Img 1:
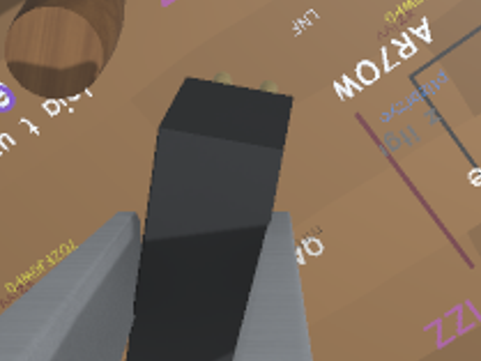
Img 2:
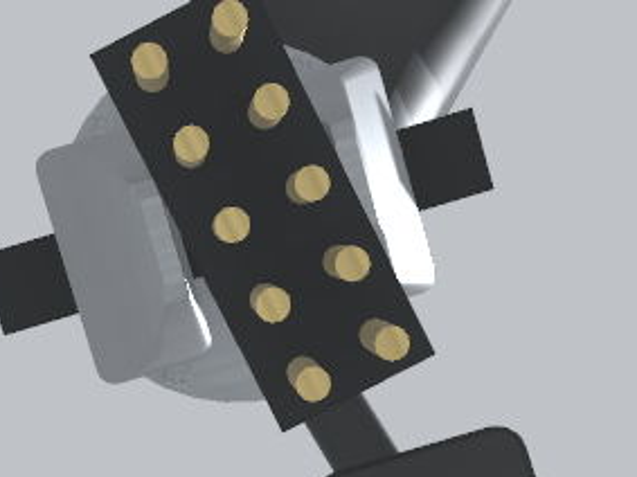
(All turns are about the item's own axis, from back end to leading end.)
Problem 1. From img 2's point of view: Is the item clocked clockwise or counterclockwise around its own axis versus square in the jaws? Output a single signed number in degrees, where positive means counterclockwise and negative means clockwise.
11
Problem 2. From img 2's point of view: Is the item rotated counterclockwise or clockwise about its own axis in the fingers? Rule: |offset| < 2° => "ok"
counterclockwise
